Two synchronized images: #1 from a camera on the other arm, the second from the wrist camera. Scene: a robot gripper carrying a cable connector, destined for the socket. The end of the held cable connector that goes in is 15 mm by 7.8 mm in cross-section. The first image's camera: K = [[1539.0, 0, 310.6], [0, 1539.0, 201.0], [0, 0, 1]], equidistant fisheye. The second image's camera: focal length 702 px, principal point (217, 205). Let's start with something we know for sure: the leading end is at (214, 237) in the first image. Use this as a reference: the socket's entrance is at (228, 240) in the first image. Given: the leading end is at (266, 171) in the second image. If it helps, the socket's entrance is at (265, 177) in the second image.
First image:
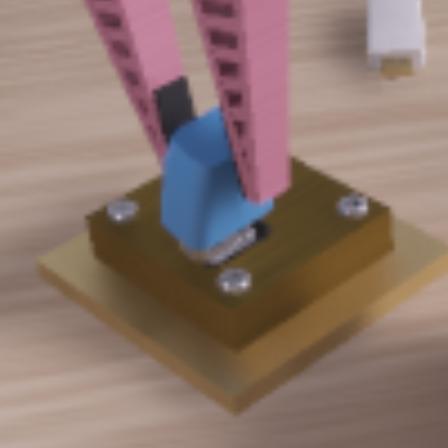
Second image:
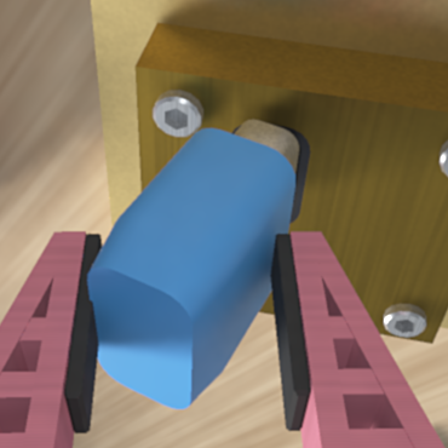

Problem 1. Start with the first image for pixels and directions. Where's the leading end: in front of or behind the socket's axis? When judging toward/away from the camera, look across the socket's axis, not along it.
in front
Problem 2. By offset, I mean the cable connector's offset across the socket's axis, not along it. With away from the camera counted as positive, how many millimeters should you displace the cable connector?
1.8 mm
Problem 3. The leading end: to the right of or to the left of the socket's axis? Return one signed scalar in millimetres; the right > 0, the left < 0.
-2.7
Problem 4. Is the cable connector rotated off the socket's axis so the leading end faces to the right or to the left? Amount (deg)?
left, 8°
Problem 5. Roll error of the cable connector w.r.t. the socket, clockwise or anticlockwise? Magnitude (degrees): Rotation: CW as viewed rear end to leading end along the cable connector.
0°
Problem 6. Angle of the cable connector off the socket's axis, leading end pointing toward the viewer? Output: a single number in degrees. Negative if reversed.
-14
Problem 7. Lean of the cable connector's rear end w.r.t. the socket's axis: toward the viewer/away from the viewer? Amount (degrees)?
toward, 14°
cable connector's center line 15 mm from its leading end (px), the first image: (219, 185)
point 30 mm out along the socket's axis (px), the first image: (212, 112)
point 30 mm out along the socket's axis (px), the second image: (223, 371)
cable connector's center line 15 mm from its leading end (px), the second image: (211, 247)
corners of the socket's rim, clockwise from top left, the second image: (238, 126), (303, 136), (289, 223), (231, 213)
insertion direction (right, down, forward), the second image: [0.19, -0.68, 0.70]
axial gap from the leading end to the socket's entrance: 2.5 mm
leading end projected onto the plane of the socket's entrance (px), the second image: (268, 159)
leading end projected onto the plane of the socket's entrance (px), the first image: (216, 247)
